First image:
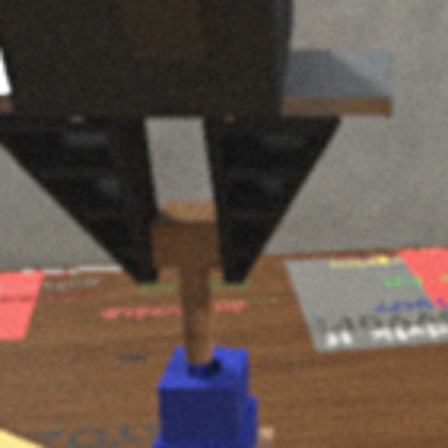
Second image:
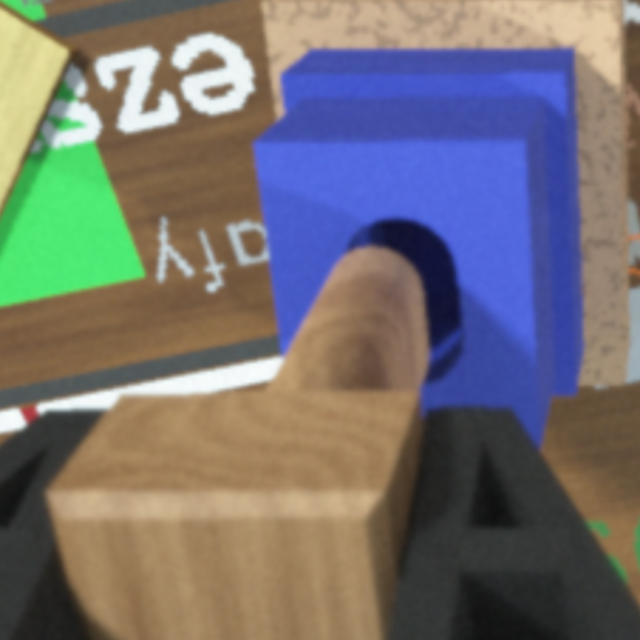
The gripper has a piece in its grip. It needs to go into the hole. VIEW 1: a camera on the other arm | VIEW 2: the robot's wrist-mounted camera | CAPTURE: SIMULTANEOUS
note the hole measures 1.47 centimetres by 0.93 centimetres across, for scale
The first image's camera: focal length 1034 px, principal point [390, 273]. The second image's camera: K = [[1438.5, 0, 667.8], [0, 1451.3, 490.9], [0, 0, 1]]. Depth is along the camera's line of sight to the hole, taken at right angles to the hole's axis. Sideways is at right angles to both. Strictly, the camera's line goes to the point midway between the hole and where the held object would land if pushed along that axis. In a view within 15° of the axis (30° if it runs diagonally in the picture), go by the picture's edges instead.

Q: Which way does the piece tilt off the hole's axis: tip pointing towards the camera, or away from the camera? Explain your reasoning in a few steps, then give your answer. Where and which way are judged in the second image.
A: If it were straight, the piece would be seen about 23° from end-on
It's seen about 26° from end-on
Its tail end leans 26 - 23 = 3° away from the camera, so its tip points towards the camera
=> Towards
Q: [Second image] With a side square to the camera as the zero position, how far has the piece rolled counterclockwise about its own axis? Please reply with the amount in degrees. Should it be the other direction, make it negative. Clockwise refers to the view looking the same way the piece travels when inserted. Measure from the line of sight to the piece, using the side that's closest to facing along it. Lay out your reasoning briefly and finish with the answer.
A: Across its tip, its midline runs from [334, 322] to [425, 322]
Square to the camera, that would run from [336, 302] to [422, 342]
So it's rolled about 28° counterclockwise
=> 28
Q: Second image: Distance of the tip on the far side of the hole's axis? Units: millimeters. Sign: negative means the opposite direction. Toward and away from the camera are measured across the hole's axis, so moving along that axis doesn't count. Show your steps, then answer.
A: The second image: tip at [379, 322], hole at [403, 304]
The first image: tip at [199, 354], hole at [204, 367]
Let g be the gap along the axis, d the offset away from the second image's camera, and s the offset to the right in the second image
s ≈ -1.0 mm
In the second image it looks 2.2 mm out along the axis: 0.38 g + 0.92 d + 0.01 s = 2.2
In the first image it looks 3.9 mm out along the axis: 0.91 g - 0.31 d - 0.27 s = 3.9
Solving: g = 4.2 mm, d = 0.7 mm
=> 0.7
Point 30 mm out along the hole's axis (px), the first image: [199, 269]
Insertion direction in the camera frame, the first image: [-0.01, 0.94, 0.33]
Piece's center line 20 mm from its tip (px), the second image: [327, 438]
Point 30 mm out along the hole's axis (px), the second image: [324, 460]
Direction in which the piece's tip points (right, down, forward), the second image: [0.01, -0.50, 0.86]
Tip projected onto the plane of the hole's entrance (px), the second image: [389, 305]
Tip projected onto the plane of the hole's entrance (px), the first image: [200, 367]
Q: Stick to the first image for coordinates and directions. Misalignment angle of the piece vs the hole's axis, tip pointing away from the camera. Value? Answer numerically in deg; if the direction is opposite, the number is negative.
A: 3
